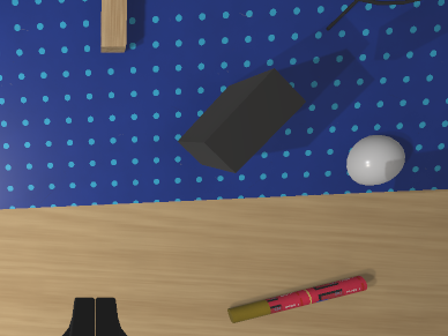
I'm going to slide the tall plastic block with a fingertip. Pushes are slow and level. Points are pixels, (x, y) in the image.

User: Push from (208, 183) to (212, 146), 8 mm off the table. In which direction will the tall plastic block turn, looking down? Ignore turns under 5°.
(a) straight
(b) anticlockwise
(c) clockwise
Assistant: c
